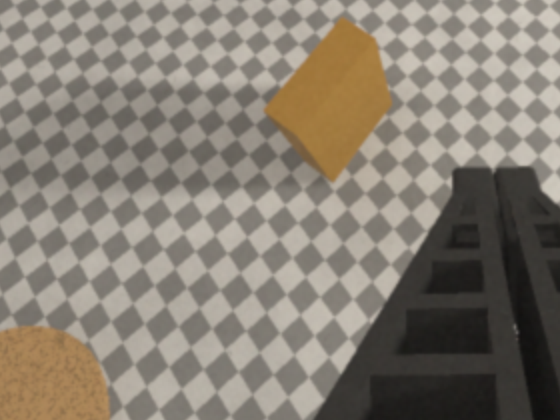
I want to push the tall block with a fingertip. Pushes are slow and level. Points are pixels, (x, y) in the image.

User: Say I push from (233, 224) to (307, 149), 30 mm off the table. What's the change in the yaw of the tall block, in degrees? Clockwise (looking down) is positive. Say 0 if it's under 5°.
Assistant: 0
